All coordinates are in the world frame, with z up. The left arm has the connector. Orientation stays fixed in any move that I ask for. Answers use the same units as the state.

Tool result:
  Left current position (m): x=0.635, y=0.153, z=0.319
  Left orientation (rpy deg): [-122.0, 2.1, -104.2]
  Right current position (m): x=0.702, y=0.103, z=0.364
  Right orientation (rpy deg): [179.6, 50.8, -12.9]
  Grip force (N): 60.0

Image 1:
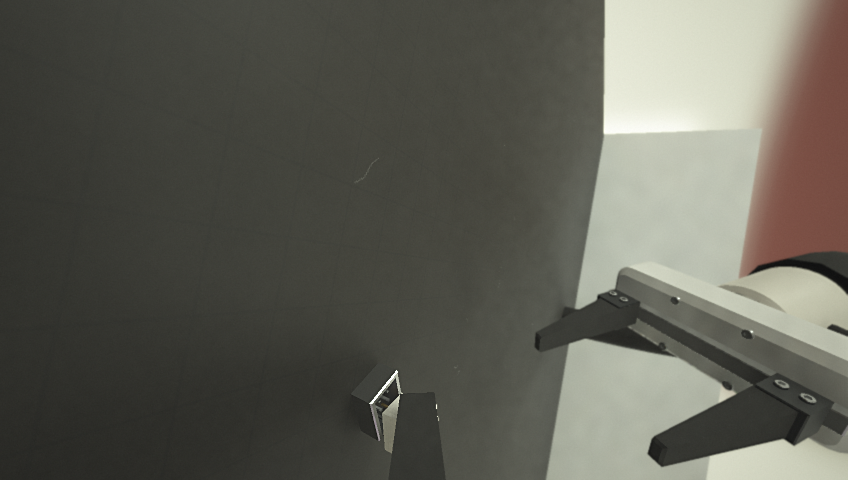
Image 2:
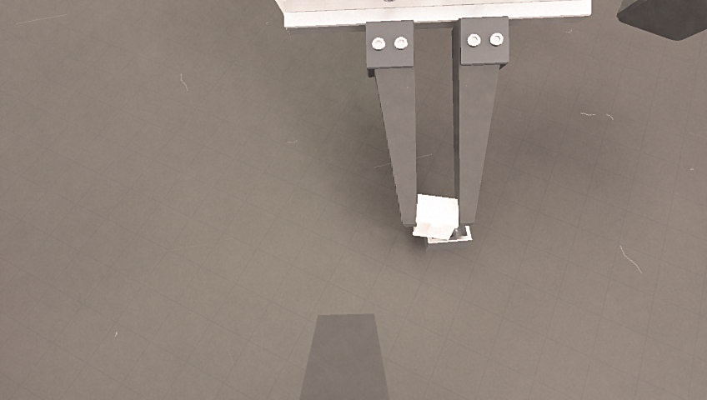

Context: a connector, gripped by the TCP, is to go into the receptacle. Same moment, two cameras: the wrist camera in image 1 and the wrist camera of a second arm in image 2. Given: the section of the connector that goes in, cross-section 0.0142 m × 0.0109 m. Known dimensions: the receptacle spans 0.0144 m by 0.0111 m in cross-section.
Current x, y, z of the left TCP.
x=0.635, y=0.153, z=0.319

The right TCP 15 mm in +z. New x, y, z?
x=0.702, y=0.103, z=0.379

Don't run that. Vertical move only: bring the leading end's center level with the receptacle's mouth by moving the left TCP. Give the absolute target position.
x=0.635, y=0.153, z=0.318
